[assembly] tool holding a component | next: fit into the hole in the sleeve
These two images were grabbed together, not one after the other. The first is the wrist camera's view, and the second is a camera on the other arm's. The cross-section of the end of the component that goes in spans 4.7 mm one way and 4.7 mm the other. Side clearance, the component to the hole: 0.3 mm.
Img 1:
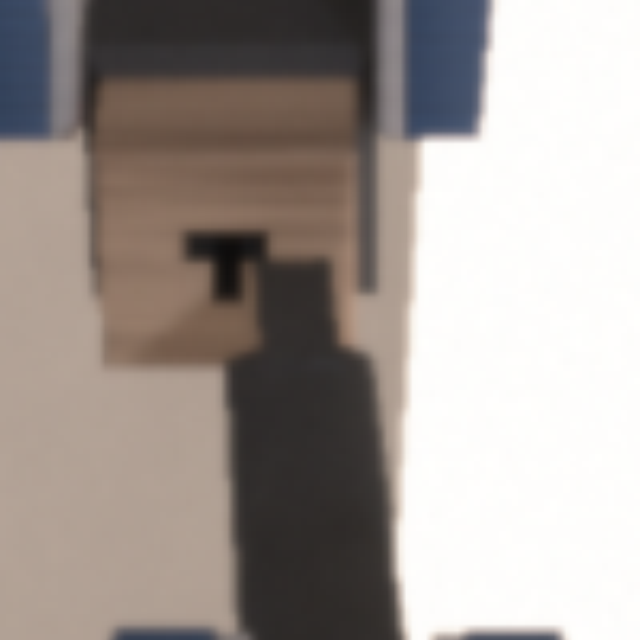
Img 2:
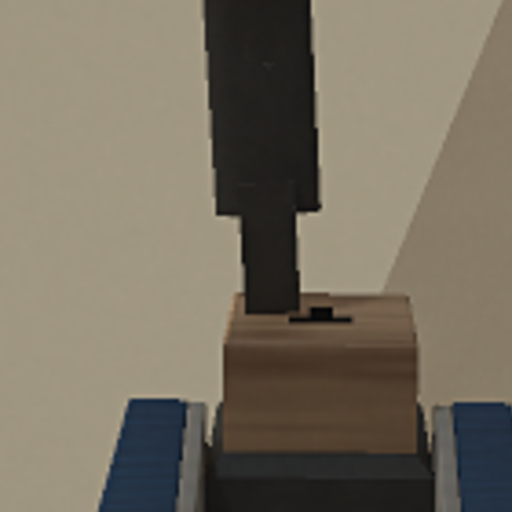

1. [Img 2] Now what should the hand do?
Tilt the component's back end 3 degrees right, pivoting on its tip. Move the component 4.1 mm right and 1.5 mm closer to the camera. Then push it straight in.
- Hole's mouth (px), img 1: (226, 266)
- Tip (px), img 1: (292, 289)
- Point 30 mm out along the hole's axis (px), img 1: (209, 570)
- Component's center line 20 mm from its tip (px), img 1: (309, 479)
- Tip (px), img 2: (273, 307)
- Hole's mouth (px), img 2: (320, 315)
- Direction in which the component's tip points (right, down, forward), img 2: [0.05, 0.98, 0.20]
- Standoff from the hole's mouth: 0.3 mm
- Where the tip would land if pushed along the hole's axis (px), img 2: (273, 310)
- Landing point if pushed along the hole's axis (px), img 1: (292, 286)
